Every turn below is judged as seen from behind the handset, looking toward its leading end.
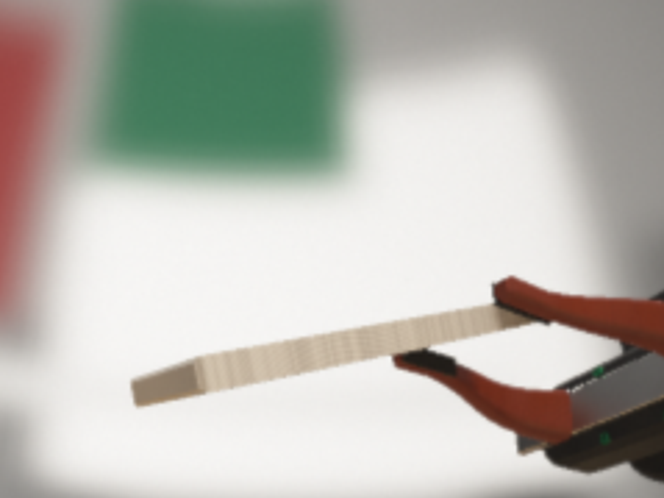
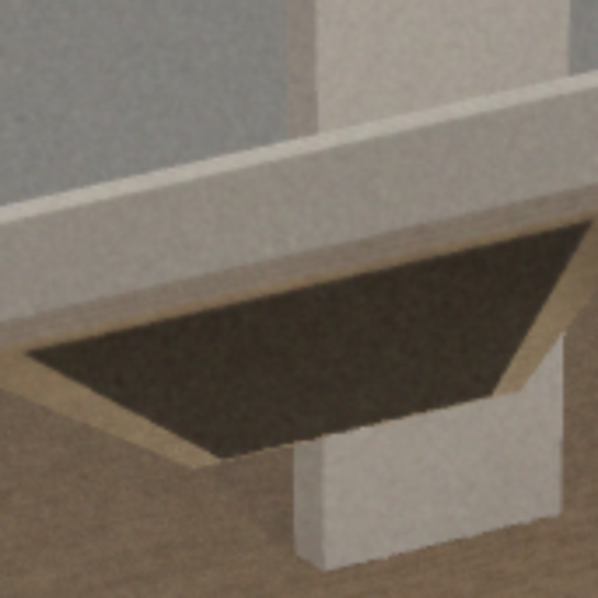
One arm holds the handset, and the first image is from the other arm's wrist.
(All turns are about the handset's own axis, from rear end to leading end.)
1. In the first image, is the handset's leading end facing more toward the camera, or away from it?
toward
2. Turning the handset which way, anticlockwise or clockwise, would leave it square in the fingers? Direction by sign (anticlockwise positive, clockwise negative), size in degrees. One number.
-13
